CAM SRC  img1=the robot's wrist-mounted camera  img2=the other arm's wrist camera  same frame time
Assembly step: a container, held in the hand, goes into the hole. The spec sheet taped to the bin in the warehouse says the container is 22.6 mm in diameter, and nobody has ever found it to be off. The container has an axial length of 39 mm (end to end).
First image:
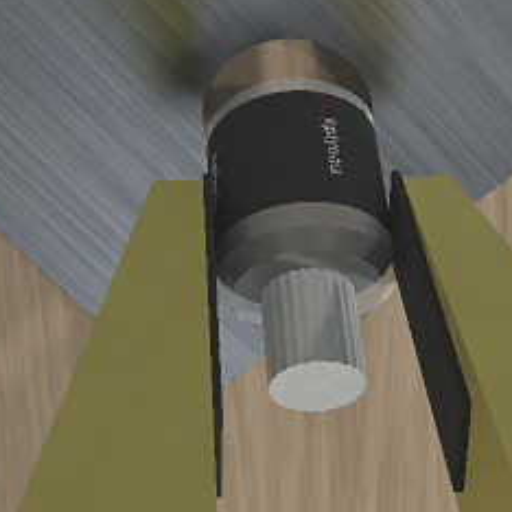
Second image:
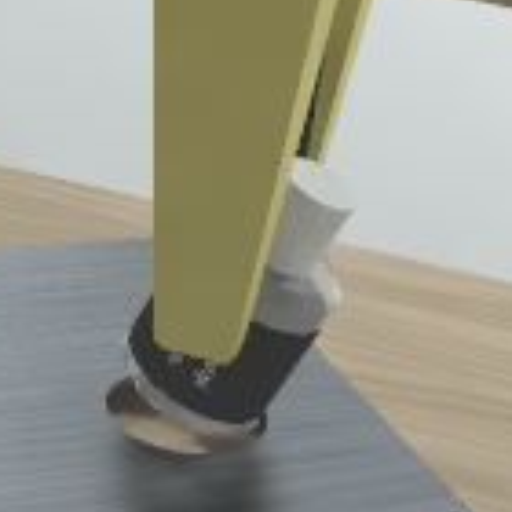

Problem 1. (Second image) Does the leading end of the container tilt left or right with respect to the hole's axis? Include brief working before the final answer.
Leading end at (184, 388)
30 mm back along its center line: (289, 231)
If it were straight, that would be at (215, 200)
The difference has a component of 77.9 px right
At about 7.25 px/mm, that's 77.9 / 7.25 = 10.7 mm
Its tail end leans asin(10.7 / 30) = 21° that way, so its leading end points left
Answer: left
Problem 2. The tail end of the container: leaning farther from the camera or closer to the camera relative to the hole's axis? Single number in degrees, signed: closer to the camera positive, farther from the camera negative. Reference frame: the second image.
4
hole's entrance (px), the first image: (287, 116)
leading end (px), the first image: (288, 123)
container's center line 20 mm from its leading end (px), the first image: (302, 248)
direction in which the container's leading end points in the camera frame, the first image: [-0.04, -0.68, 0.73]
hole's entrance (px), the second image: (187, 410)
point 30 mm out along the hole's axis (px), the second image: (217, 224)
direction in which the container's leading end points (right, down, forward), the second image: [-0.44, 0.77, 0.47]
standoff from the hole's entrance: 3.5 mm
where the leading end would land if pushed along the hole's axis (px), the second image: (181, 409)
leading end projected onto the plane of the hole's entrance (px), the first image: (286, 111)
